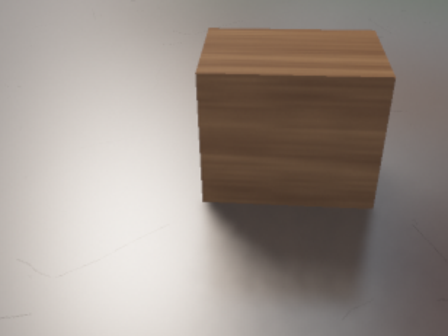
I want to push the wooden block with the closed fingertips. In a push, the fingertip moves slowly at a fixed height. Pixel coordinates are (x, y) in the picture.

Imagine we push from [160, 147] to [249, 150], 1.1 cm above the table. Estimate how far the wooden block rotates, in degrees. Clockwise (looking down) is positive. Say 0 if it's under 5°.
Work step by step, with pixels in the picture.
In the picture, it goes mostly right.
The center of mass is at [288, 116]. Projected to the push's height, it's at [286, 151].
The push's line passes through the center of mass.
Pushing right, through the center of mass, slides it with almost no turn.
Answer: 0
